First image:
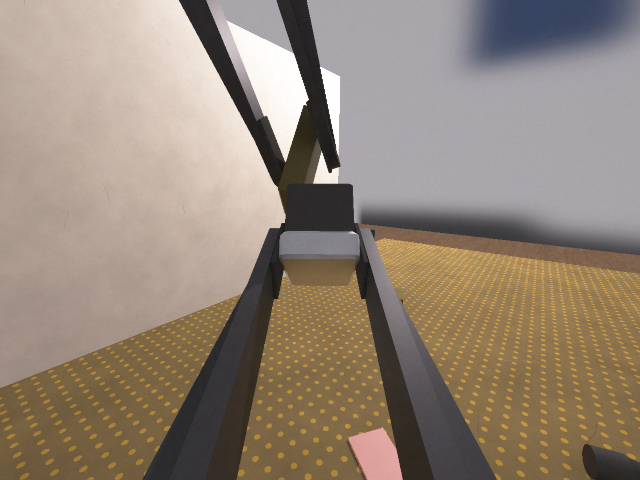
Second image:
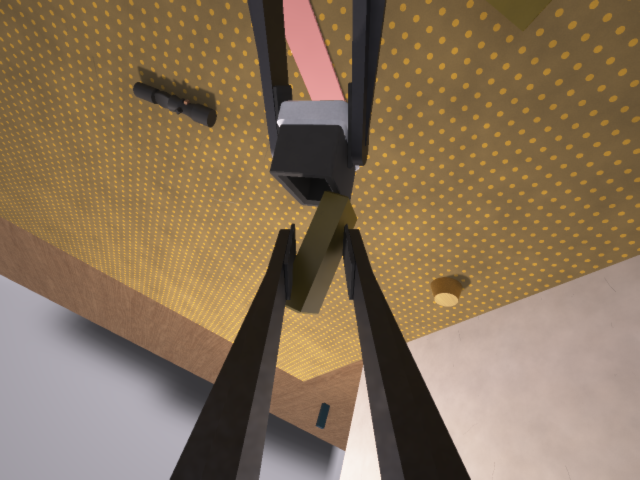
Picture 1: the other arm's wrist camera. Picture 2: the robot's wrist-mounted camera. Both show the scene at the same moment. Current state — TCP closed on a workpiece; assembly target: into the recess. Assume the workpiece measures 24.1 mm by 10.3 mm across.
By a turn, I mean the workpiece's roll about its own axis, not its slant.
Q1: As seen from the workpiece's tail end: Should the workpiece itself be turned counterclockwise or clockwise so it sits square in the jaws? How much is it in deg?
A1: Clockwise, 16 deg
